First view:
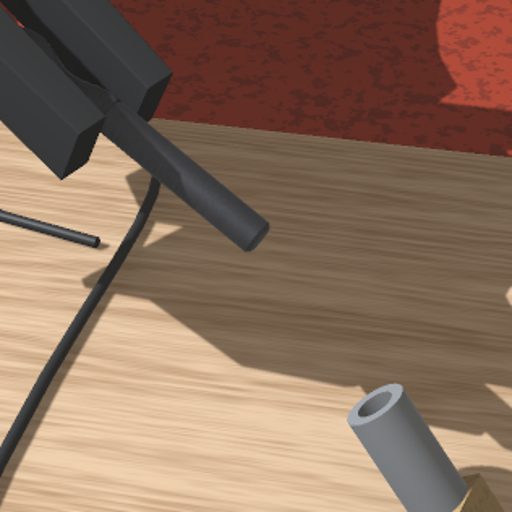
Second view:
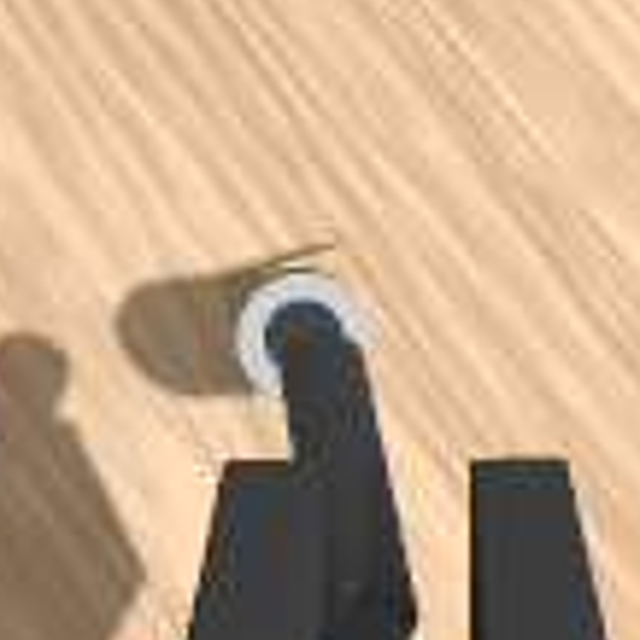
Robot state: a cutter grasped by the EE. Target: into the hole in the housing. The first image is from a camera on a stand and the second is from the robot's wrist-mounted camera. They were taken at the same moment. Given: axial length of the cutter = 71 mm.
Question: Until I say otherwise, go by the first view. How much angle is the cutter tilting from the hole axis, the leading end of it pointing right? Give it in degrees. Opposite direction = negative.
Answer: 17
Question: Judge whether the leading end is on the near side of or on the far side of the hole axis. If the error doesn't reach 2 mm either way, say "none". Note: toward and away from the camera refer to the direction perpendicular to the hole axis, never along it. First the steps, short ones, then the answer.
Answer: Leading end at (260, 239), hole at (374, 404)
Gap along the axis ≈ 33.5 mm
Pushed straight in, it lands at (371, 407)
Its miss has a component of 0.9 px to the near side
Scale that way ≈ 2.32 px/mm
Offset = 0.9 / 2.32 = 0.4 mm
So: none
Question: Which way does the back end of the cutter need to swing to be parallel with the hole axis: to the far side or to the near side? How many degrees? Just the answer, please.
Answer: near side, 20 degrees
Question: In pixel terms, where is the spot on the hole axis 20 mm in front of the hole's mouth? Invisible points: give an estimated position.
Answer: (309, 305)
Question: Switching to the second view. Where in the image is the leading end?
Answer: (321, 365)
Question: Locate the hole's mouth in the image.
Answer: (303, 339)
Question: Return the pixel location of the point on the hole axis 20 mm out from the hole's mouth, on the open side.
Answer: (306, 353)
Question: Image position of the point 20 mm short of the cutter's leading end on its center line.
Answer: (350, 519)
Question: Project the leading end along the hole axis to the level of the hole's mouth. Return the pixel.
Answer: (314, 339)
